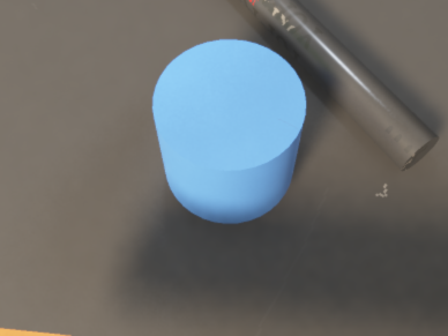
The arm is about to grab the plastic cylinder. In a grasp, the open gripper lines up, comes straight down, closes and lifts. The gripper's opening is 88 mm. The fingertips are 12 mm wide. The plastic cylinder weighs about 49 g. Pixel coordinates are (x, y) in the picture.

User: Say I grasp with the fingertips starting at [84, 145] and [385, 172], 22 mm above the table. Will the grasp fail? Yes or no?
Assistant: No
